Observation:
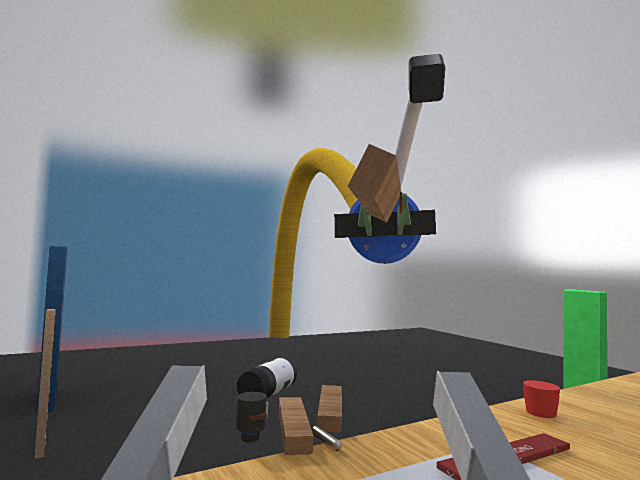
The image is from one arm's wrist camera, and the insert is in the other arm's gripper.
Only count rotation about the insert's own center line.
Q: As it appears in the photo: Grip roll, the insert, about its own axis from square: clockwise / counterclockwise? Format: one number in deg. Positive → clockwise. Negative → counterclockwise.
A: +29
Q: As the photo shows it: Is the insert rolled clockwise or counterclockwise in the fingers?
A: clockwise
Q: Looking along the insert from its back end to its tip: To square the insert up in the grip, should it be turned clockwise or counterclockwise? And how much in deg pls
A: clockwise, 29°
